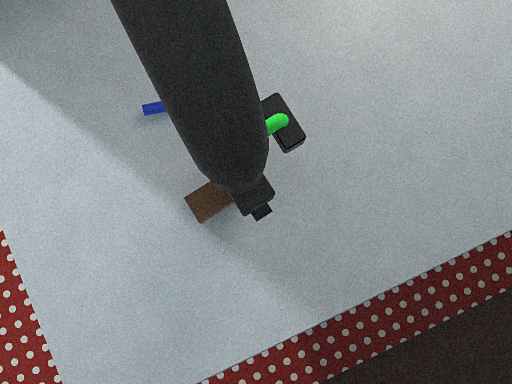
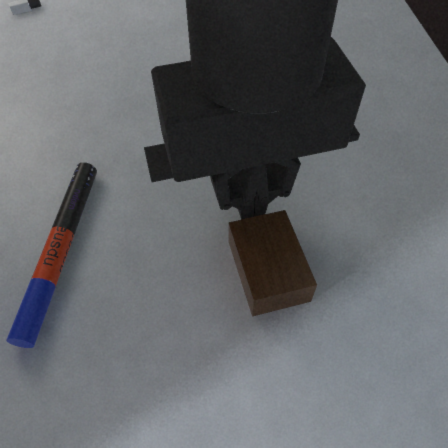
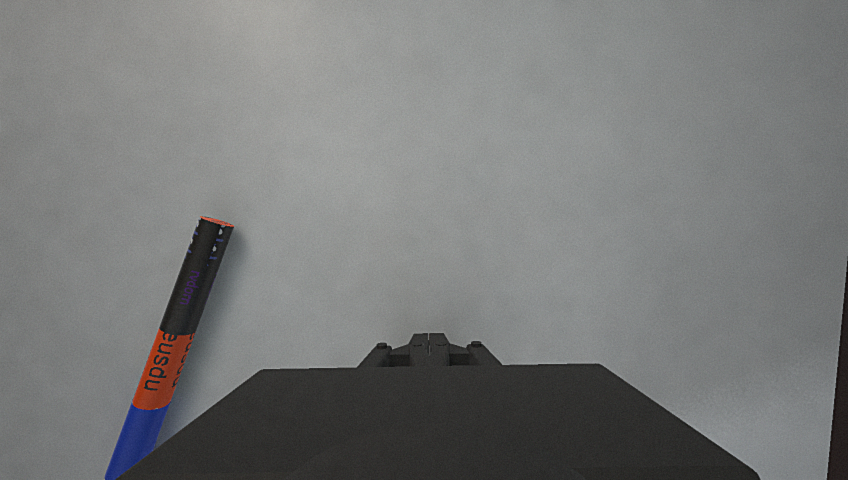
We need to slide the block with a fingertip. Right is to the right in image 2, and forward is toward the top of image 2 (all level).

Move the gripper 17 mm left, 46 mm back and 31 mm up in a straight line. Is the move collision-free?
No.
